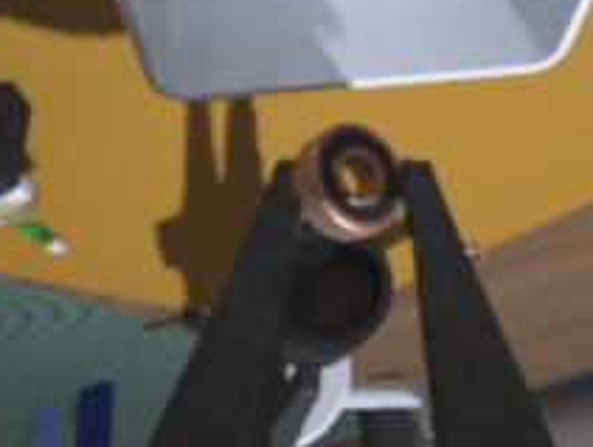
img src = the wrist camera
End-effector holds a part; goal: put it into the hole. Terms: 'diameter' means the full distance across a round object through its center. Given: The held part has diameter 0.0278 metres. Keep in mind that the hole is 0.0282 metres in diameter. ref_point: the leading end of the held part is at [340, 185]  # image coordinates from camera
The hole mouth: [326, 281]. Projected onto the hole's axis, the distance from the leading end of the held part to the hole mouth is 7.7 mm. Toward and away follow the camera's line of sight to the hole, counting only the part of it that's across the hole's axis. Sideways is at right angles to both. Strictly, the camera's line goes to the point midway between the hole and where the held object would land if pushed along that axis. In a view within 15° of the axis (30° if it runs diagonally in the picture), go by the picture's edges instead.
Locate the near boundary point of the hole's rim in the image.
[301, 333]

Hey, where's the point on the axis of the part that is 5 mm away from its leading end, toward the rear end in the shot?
[351, 180]

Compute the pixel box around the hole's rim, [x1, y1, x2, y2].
[269, 227, 381, 339]

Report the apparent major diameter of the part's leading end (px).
109 px

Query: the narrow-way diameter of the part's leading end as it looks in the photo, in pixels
86 px

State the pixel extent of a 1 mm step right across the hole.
4.1

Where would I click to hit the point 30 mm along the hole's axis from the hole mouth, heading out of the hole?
[349, 241]

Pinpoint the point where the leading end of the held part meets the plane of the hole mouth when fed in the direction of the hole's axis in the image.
[335, 197]

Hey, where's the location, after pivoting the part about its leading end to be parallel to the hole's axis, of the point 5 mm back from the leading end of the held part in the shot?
[343, 177]

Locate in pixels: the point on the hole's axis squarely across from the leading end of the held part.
[331, 272]

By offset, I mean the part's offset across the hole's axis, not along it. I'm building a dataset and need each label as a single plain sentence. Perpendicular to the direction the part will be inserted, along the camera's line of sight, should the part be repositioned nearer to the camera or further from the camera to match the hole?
It should be repositioned nearer to the camera.

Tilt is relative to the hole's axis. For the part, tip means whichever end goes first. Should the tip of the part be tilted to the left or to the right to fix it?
The tip should be tilted to the right.

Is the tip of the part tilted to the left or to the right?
The tip is tilted to the left.

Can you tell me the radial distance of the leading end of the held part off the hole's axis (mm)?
22.6 mm
